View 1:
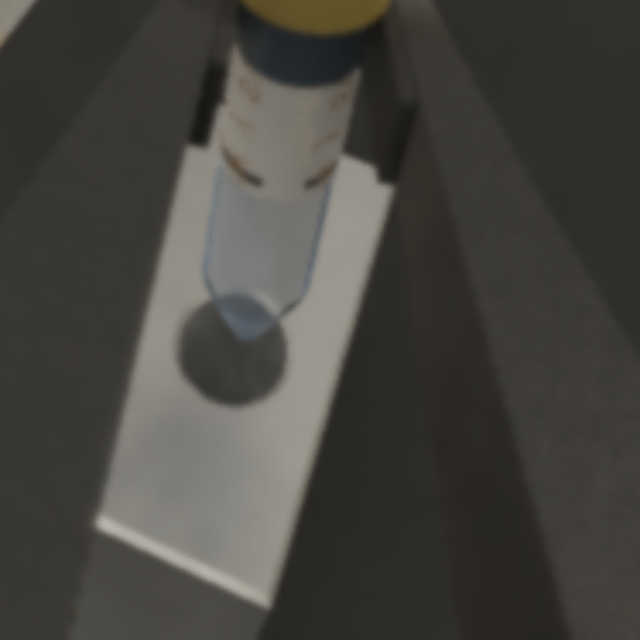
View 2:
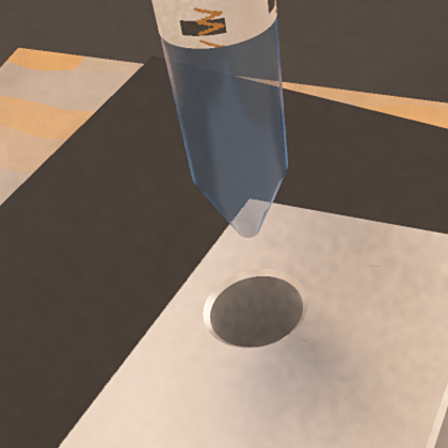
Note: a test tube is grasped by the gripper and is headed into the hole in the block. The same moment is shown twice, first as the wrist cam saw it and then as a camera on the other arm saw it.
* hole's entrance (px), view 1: (235, 343)
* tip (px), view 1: (246, 328)
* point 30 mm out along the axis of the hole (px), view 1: (264, 250)
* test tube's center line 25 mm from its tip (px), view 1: (263, 237)
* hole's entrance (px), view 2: (255, 306)
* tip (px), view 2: (248, 230)
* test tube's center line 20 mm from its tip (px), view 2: (237, 153)
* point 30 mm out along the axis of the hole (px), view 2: (228, 201)
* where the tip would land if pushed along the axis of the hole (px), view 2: (261, 284)
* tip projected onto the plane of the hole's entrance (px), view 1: (230, 378)
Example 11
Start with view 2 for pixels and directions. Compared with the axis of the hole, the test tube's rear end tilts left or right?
right
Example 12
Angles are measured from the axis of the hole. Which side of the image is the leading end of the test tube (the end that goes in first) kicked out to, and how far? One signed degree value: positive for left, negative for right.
3°
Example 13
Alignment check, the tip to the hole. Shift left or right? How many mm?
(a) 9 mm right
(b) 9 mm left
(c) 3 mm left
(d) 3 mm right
c
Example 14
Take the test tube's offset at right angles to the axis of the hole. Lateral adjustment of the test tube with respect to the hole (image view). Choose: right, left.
Left
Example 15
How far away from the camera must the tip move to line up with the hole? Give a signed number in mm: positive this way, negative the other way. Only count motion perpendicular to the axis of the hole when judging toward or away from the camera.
-6
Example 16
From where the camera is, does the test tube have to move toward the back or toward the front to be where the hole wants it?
front
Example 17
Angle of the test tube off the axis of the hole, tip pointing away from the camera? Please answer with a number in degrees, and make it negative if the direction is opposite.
4
